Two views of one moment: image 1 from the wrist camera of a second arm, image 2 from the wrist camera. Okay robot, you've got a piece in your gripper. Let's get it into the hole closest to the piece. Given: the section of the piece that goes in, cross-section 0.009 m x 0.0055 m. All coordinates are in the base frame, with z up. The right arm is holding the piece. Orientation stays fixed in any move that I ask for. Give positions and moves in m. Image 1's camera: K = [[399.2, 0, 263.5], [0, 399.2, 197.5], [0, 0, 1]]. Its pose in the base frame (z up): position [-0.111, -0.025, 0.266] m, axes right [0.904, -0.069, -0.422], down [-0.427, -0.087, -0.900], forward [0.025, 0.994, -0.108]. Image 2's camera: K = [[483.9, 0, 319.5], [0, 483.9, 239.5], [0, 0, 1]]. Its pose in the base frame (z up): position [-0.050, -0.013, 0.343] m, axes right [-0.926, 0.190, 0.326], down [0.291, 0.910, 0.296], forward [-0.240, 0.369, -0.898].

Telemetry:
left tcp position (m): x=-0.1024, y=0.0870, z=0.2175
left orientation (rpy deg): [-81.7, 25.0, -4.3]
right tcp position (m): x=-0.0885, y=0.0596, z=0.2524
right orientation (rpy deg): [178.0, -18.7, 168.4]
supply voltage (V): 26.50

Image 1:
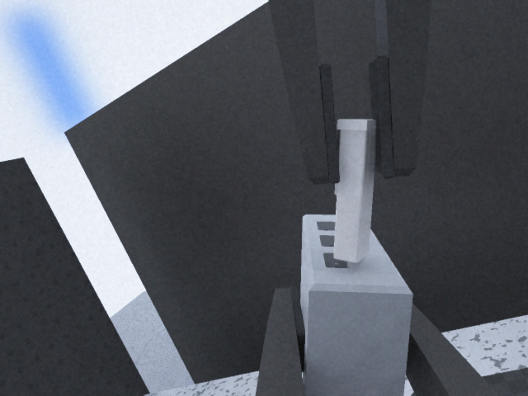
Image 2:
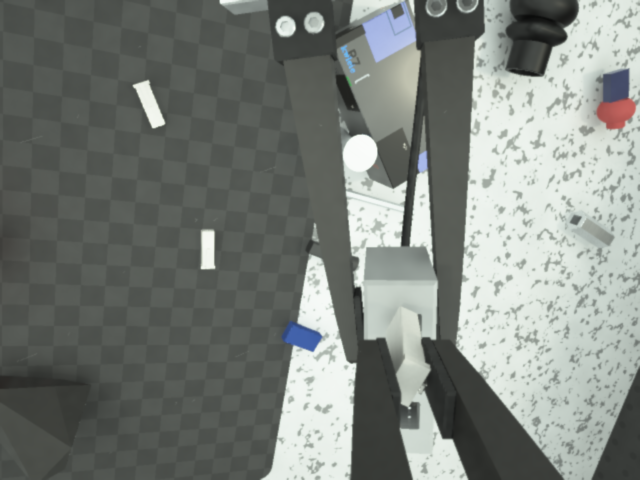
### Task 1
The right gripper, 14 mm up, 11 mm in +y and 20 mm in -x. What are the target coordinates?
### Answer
x=-0.1085, y=0.0706, z=0.2664
